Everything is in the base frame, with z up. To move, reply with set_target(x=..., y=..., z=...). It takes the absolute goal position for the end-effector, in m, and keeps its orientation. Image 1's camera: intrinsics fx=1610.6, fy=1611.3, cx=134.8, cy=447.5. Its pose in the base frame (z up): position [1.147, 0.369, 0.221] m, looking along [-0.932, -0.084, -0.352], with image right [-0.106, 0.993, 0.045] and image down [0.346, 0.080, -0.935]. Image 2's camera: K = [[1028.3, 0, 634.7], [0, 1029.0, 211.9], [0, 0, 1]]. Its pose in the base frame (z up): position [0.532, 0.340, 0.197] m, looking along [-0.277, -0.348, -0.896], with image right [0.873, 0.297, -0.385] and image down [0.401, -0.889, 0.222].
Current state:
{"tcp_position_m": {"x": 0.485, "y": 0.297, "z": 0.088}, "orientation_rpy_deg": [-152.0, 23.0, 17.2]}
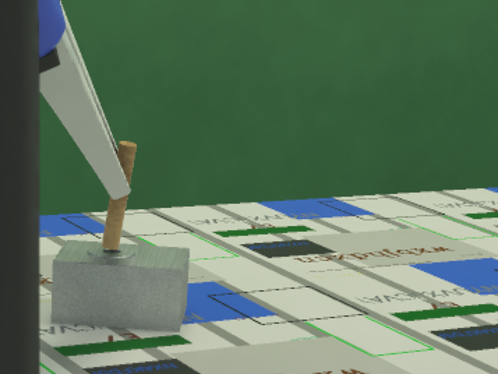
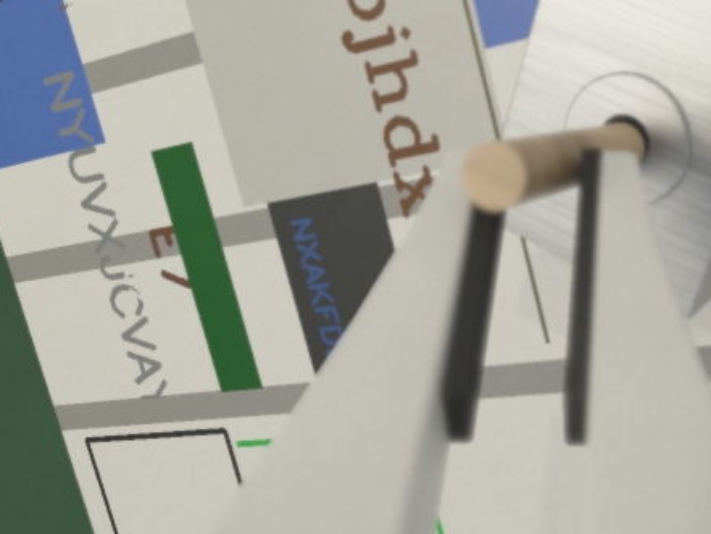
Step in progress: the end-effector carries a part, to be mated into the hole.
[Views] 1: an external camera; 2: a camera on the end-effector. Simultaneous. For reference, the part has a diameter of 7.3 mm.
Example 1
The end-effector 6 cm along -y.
set_target(x=0.485, y=0.237, z=0.088)

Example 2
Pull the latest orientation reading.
[-152.0, 23.0, 17.2]

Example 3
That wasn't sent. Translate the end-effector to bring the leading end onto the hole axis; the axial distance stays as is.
set_target(x=0.485, y=0.298, z=0.088)
